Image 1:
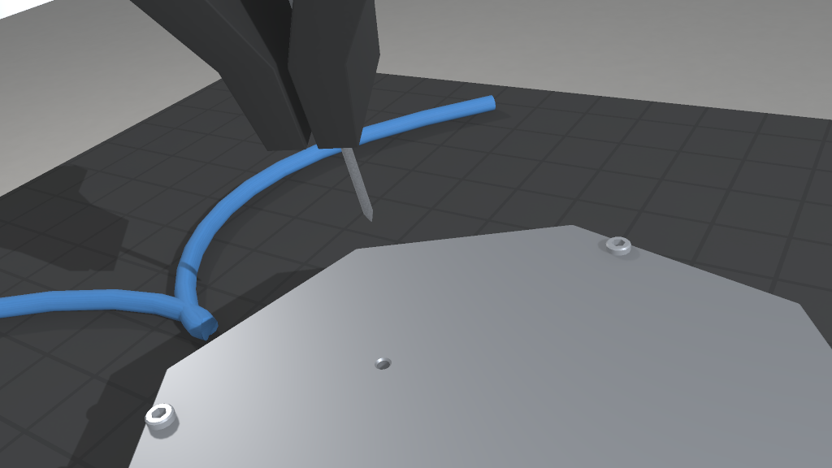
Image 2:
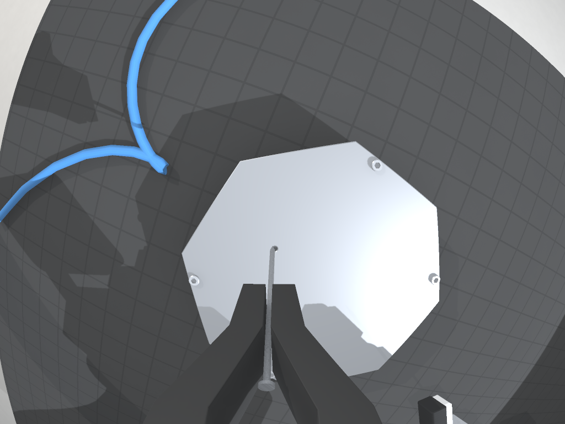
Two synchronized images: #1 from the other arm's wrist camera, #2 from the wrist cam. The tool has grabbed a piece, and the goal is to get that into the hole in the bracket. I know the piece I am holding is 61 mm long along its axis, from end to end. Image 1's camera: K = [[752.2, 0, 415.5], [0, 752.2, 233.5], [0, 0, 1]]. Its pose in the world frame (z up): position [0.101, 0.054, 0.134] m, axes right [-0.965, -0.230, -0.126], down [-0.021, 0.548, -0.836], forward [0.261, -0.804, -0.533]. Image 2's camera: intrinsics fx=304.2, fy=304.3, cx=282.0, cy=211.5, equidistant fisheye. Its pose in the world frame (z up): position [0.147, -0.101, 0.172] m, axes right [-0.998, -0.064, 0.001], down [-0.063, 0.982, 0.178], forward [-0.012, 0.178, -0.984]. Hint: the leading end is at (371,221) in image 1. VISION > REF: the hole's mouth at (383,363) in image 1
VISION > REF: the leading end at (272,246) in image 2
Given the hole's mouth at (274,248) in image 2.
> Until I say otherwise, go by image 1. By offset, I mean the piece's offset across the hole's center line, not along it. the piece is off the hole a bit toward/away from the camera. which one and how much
away, 10 mm
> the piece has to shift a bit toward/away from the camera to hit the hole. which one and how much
toward, 10 mm
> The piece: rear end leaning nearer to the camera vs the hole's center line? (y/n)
Yes
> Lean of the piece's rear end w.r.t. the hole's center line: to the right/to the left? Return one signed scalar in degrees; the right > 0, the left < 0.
-6
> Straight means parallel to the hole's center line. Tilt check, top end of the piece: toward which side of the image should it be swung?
Right
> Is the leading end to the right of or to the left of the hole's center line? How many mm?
3 mm right
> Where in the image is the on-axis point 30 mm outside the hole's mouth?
(359,244)
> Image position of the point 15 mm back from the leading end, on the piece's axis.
(353,169)
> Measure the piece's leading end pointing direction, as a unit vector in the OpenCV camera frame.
[0.17, 0.62, 0.76]
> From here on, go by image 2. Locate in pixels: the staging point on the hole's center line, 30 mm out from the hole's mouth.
(272,271)
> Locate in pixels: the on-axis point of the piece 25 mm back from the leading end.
(270,289)
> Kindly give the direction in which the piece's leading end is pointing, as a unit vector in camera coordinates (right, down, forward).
[0.00, -0.48, 0.88]
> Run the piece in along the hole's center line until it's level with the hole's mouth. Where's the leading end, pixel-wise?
(274,229)
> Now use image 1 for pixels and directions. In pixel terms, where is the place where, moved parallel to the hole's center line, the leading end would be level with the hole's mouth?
(392,332)
